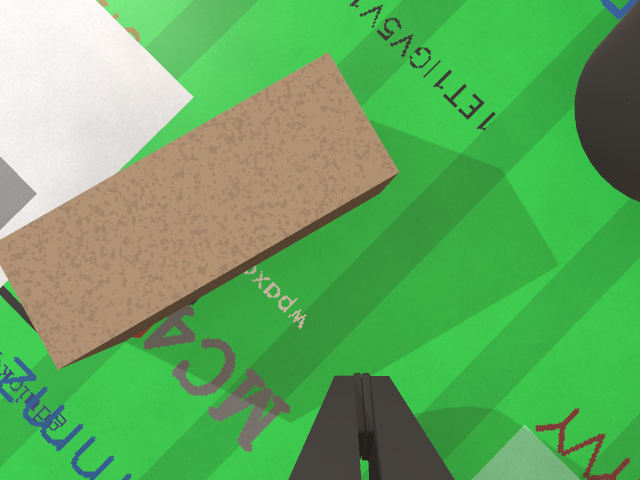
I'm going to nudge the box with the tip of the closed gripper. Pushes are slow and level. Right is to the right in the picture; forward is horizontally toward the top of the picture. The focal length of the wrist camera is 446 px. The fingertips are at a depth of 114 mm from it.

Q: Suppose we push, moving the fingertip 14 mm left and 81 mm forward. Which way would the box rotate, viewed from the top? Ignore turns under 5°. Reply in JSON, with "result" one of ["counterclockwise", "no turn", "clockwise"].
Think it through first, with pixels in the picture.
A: The push goes from [359, 389] to [304, 76].
In the picture, it goes mostly up.
The center of mass is at [212, 215].
The push's line passes right of the center of mass.
Pushing up, right of the center of mass, turns it counterclockwise.
Answer: {"result": "counterclockwise"}

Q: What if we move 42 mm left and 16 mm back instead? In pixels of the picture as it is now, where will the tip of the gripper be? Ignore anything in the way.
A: [194, 451]
